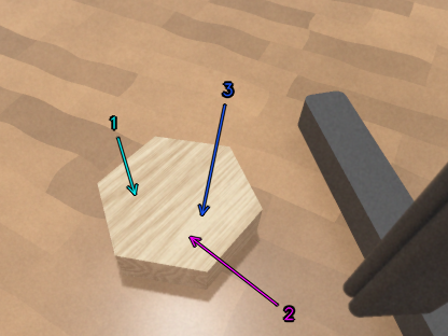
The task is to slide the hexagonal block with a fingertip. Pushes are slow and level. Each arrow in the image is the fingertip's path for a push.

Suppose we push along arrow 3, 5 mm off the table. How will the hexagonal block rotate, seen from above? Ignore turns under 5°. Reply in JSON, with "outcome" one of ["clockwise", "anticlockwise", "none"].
{"outcome": "clockwise"}
